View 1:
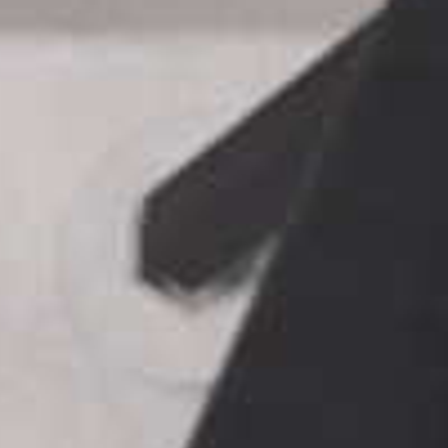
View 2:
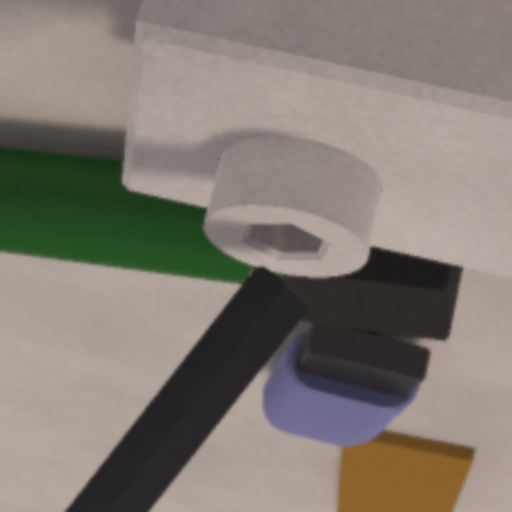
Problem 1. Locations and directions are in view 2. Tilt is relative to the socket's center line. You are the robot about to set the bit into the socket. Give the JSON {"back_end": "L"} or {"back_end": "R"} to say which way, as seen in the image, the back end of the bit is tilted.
{"back_end": "L"}

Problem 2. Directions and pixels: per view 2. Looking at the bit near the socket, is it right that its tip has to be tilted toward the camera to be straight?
No

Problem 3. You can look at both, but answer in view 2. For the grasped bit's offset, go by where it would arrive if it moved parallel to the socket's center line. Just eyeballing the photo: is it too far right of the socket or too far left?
It's too far right.

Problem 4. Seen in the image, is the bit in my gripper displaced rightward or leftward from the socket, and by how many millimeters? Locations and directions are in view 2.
Rightward, 0.8 mm

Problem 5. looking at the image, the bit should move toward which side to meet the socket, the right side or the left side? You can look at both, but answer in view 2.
the left side
